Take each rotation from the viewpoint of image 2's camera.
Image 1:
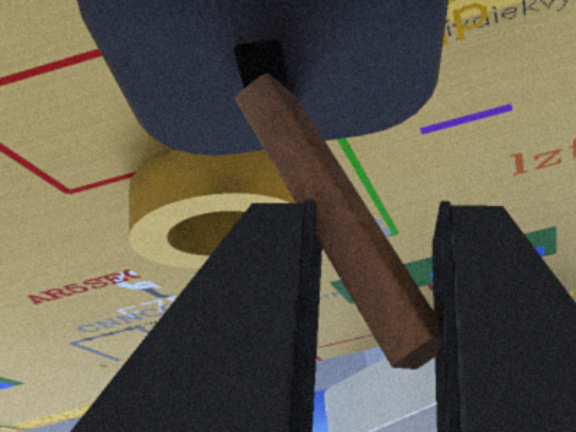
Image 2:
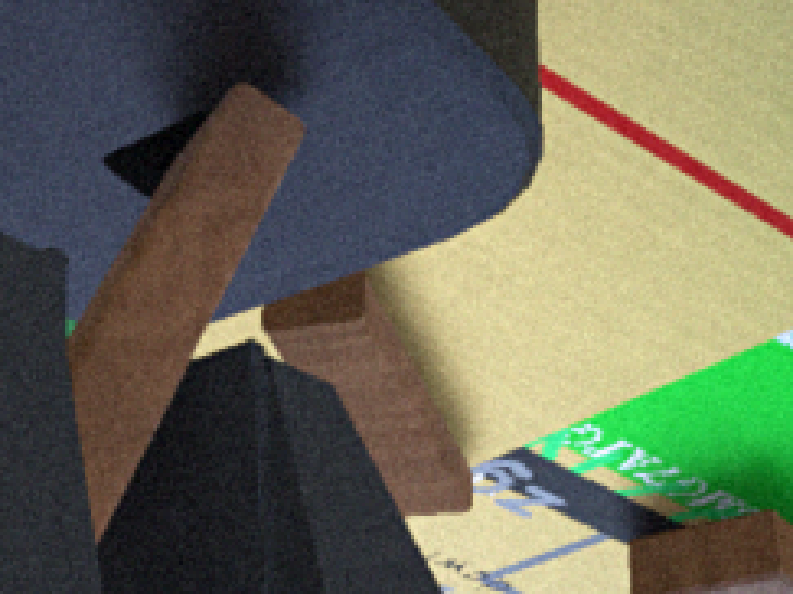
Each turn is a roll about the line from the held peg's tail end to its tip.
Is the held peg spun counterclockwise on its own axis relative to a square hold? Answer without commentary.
yes
